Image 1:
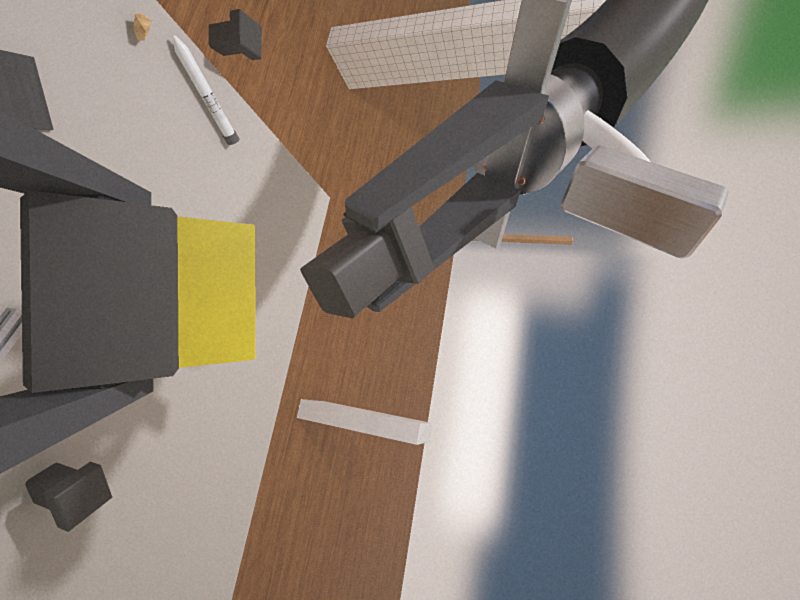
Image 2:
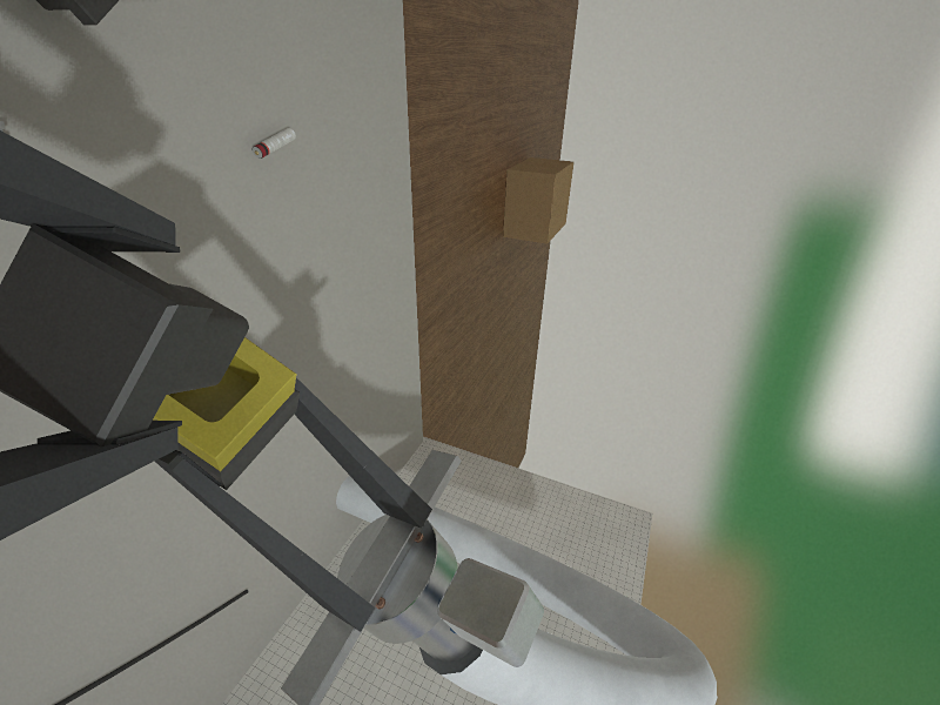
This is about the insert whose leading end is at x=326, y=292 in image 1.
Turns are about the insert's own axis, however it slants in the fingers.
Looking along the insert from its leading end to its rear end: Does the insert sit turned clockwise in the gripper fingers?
No
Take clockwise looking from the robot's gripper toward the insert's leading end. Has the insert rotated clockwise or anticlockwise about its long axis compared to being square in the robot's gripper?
Clockwise
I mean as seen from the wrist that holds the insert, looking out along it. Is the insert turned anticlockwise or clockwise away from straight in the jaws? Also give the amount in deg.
Clockwise, 29 degrees
